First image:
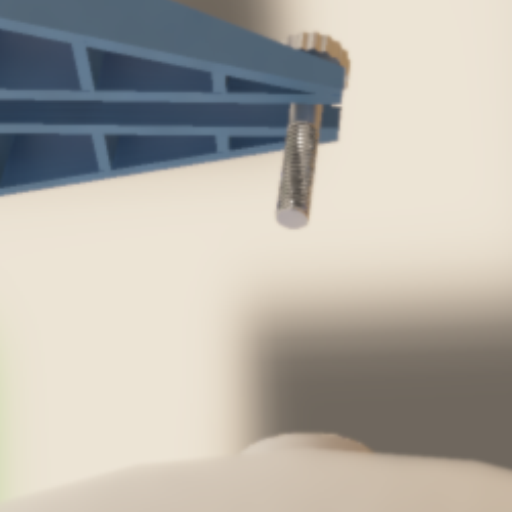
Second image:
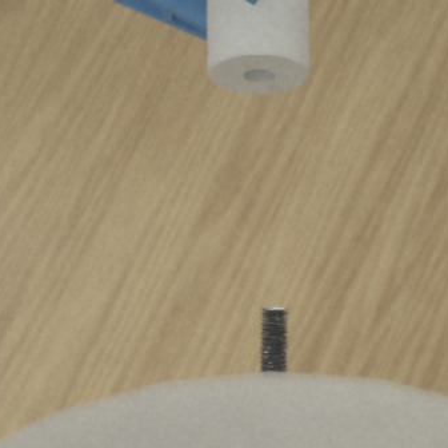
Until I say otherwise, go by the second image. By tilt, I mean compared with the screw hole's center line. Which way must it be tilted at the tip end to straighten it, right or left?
left

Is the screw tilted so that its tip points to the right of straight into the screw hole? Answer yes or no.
yes

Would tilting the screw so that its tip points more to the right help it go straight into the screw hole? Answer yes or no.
no

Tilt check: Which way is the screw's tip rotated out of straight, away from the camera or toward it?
The tip is rotated 6° toward the camera.

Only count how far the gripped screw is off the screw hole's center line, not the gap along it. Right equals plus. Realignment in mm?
-3 mm

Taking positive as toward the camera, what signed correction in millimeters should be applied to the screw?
-2 mm

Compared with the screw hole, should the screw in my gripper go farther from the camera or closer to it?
It should go farther from the camera.

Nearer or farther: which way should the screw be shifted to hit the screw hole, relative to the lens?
Farther
